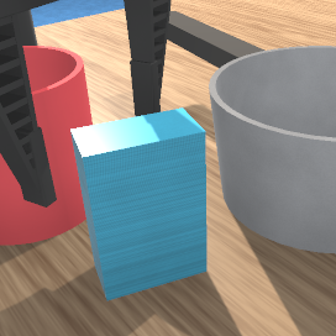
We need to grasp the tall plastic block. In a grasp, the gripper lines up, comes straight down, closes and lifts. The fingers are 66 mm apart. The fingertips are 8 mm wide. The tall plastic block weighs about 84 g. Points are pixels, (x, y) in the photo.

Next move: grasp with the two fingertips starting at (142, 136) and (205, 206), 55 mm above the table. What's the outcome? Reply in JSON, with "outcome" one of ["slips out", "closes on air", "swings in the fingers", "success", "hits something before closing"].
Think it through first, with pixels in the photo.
Way in: clear.
The fingers overlap it by 19 mm from their tips.
Width at the pads: 26 mm
Once gripped, the pads press on it head-on.
Weight: about 84 g
Center of mass: (144, 206), 13 mm horizontally from the middle of where it's gripped
The pads can hold that.
Answer: {"outcome": "success"}
